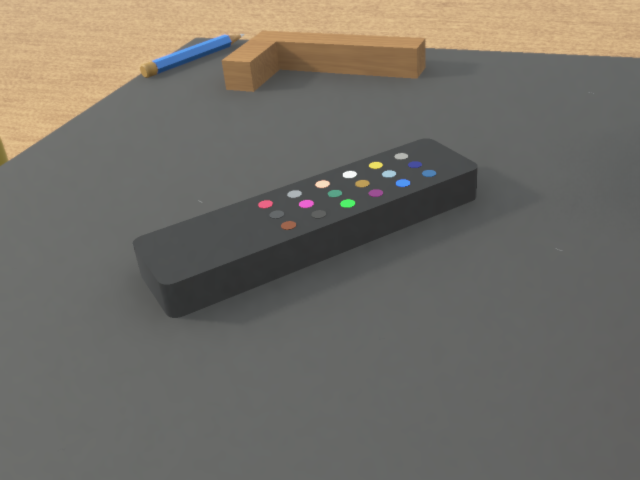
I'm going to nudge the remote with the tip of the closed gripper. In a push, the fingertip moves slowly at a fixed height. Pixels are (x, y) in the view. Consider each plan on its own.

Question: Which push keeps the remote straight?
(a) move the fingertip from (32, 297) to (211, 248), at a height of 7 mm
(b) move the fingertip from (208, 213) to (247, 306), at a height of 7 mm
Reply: (a)

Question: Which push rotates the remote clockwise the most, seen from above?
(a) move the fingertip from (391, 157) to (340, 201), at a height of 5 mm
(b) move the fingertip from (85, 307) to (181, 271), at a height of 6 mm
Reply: (a)

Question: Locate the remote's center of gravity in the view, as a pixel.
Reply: (315, 217)

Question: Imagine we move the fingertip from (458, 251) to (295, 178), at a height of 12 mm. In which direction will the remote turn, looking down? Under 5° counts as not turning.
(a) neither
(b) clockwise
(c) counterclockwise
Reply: c

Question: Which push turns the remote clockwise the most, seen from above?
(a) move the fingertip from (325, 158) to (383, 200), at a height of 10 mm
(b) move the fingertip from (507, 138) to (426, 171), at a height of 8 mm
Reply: (a)

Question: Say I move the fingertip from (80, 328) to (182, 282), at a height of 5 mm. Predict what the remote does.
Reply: It slides along with almost no turn.

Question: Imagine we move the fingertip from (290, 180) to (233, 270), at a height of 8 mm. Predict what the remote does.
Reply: It slides, and turns counterclockwise by about 25° (seen from above).
